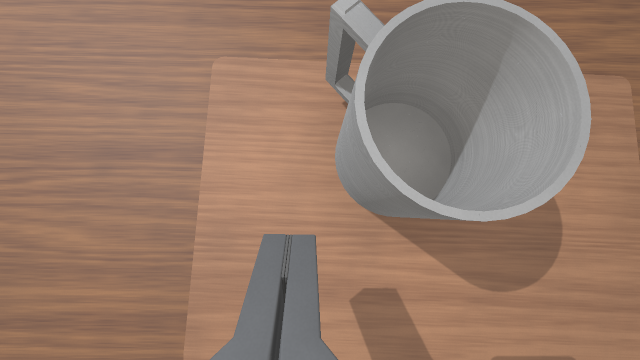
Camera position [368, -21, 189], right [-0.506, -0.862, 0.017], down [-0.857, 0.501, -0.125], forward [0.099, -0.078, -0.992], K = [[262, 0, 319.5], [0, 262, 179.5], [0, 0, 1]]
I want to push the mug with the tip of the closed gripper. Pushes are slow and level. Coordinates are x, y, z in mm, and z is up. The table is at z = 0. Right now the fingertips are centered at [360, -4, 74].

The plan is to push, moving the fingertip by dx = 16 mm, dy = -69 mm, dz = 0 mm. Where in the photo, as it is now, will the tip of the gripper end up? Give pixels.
[406, 140]

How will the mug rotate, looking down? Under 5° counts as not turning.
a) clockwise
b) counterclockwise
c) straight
c

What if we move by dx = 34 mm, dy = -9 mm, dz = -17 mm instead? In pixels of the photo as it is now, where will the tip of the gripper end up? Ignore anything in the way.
[275, 178]

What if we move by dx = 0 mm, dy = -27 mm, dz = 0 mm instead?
[344, 219]

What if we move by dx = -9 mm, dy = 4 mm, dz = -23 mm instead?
[296, 265]

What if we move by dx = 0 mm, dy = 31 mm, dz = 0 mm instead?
[225, 291]

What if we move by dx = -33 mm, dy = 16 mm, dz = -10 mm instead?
[298, 333]

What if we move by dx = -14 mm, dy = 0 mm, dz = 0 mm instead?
[306, 280]

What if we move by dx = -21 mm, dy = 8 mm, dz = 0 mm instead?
[297, 306]
